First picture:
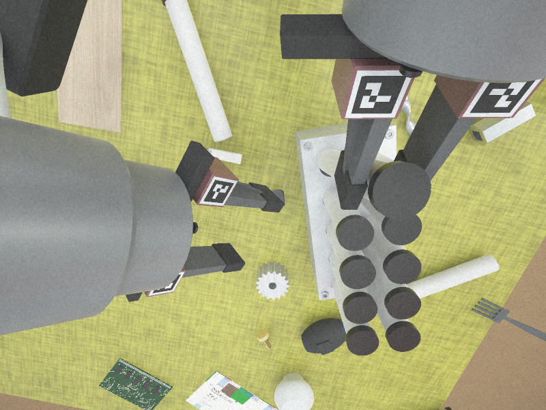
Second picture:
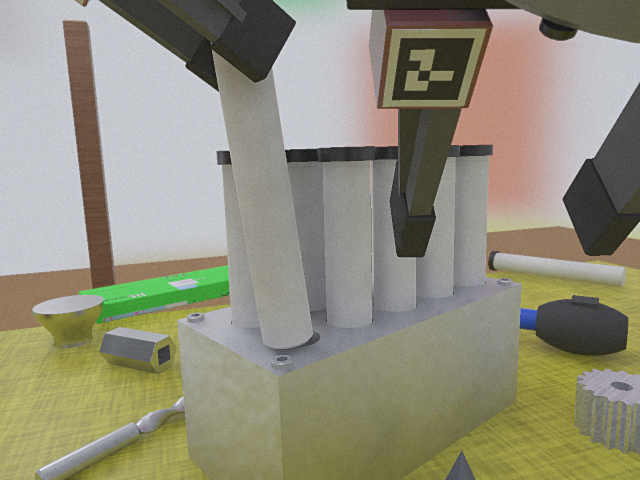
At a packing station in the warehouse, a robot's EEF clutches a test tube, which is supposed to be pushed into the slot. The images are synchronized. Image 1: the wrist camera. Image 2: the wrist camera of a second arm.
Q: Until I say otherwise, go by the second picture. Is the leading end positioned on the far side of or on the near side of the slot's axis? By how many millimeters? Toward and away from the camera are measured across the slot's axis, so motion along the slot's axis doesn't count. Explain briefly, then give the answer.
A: The second picture: leading end at x=288, y=339, slot at x=295, y=337
The first picture: leading end at x=328, y=160, slot at x=331, y=165
Let g be the gap along the axis, d the offset away from the second picture's camera, and s the offset to the right in the second picture
s ≈ -2.3 mm
In the second picture it looks -0.4 mm out along the axis: 0.93 g + 0.36 d = -0.4
In the first picture it looks -3.9 mm out along the axis: 0.28 g + 0.9 d + 0.34 s = -3.9
Solving: g = 1.0 mm, d = -3.8 mm
=> Near side, 3.8 mm

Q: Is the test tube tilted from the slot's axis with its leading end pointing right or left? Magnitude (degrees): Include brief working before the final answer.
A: Leading end at x=288, y=339
50 mm back along its center line: x=265, y=198
If it were straight, that would be at x=282, y=196
The difference has a component of 17.3 px left
At about 3.03 px/mm, that's 17.3 / 3.03 = 5.7 mm
Its rear end leans asin(5.7 / 50) = 7° that way, so its leading end points right
=> Right, 7°

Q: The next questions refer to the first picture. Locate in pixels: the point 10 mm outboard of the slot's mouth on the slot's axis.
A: x=333, y=168

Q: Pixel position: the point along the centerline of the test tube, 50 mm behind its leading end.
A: x=347, y=168

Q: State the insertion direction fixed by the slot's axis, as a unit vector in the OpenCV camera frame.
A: [0.03, -0.32, 0.95]

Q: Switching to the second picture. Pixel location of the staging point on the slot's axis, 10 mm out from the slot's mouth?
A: x=293, y=310

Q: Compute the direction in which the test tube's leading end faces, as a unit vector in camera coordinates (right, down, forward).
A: [0.14, 0.97, 0.19]

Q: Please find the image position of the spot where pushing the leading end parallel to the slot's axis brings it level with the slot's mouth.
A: x=288, y=342

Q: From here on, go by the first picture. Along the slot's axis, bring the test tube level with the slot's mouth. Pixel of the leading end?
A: x=328, y=160
